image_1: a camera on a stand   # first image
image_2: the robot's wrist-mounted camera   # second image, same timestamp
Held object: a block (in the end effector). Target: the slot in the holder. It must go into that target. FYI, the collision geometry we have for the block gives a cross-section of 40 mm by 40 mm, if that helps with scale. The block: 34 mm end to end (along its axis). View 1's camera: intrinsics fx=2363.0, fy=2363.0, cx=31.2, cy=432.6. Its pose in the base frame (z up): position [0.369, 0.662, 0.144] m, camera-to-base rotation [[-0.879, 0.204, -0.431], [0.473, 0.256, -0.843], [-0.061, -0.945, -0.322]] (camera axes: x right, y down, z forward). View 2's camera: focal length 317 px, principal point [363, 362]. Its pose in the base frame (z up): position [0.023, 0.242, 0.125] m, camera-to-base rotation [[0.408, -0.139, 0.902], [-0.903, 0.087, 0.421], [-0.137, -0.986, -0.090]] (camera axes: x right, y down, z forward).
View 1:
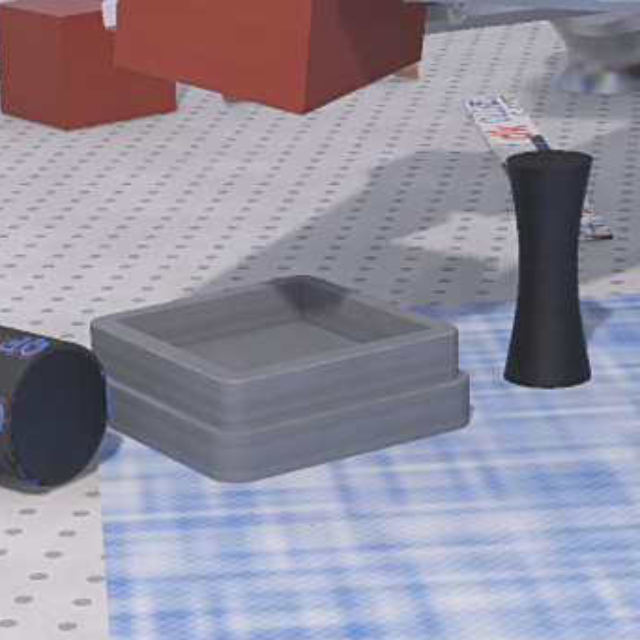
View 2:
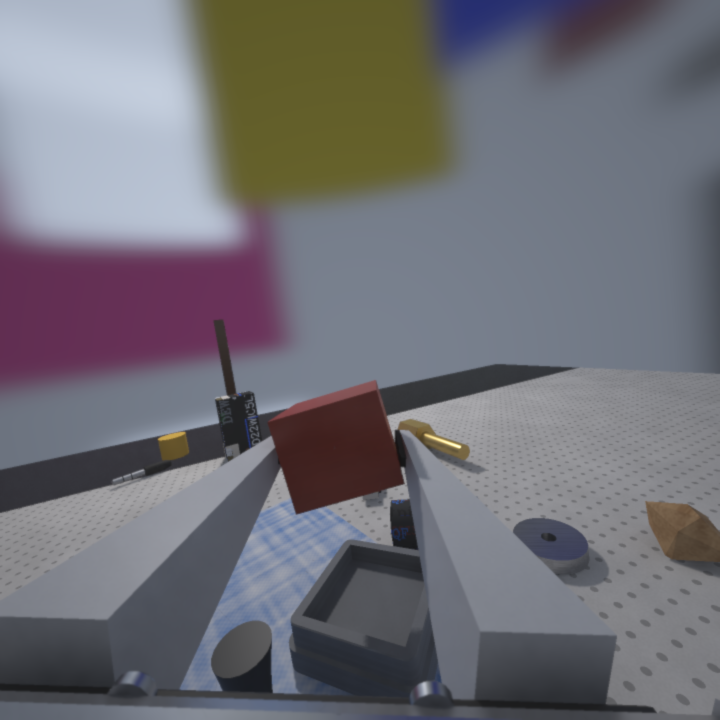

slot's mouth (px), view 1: [270, 323]
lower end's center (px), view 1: [268, 63]
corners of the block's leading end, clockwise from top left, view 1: [113, 65], [238, 16], [421, 61], [302, 116]
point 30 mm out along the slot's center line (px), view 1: [265, 166]
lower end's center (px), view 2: [353, 477]
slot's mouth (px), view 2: [372, 585]
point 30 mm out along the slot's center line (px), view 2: [362, 519]
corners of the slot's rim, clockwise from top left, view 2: [350, 544], [432, 558], [405, 646], [301, 615]
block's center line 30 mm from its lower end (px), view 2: [332, 408]
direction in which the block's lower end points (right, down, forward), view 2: [0.29, 0.96, 0.02]
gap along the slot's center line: 48.9 mm
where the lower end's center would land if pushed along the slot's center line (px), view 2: [369, 586]
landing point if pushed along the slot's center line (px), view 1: [276, 323]

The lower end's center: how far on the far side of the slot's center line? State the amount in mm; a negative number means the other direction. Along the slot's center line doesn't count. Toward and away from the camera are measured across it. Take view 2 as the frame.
-0.7

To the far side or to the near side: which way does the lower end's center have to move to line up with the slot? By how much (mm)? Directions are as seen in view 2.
far side, 0.7 mm

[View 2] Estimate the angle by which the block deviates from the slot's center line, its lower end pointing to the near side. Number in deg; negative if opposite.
+5

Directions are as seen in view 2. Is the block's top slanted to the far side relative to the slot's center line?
yes

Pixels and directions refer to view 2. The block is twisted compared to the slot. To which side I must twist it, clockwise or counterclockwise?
Clockwise

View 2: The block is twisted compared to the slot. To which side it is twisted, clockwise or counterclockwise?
Counterclockwise

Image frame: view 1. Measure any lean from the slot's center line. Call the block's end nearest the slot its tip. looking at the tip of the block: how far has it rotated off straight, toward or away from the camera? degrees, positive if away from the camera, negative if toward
+8°
